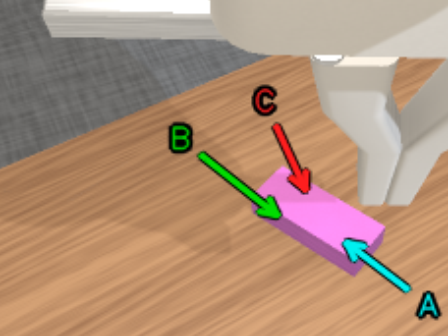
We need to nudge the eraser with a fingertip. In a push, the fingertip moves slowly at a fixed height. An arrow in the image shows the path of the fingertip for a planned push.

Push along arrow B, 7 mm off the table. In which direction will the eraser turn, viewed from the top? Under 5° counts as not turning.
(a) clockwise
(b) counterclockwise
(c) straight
b
